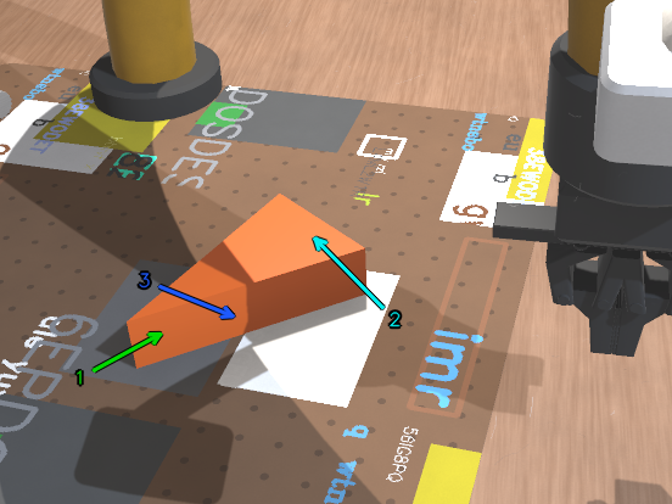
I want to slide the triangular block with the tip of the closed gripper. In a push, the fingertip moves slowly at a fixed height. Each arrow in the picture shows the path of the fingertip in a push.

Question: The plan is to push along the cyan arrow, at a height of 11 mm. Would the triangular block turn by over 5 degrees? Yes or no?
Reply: Yes
